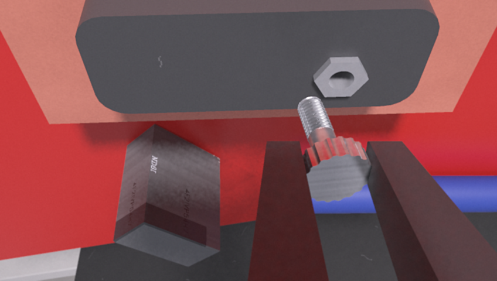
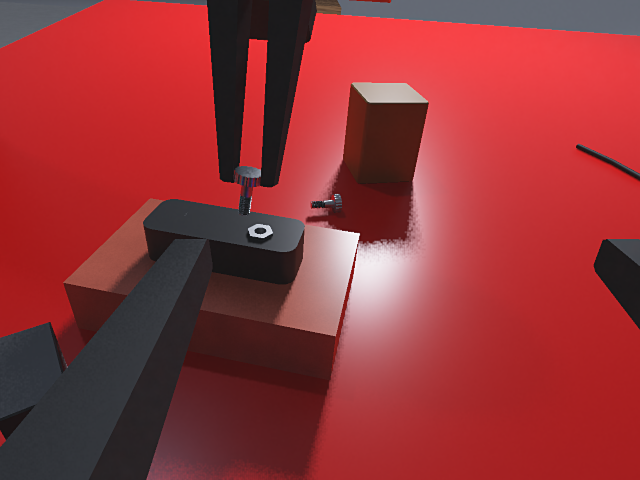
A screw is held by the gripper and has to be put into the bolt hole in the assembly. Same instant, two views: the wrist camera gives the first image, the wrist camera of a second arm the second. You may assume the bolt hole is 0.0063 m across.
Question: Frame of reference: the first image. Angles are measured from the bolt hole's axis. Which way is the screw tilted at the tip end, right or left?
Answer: Left
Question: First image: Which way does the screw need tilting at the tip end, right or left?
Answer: Right
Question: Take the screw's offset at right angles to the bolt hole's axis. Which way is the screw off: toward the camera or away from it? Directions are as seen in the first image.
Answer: Toward the camera, 3 mm.
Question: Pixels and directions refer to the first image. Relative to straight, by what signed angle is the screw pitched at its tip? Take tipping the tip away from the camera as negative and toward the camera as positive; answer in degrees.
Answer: -5°
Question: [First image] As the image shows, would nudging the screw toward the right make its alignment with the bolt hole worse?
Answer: No
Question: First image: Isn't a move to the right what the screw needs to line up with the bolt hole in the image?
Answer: Yes
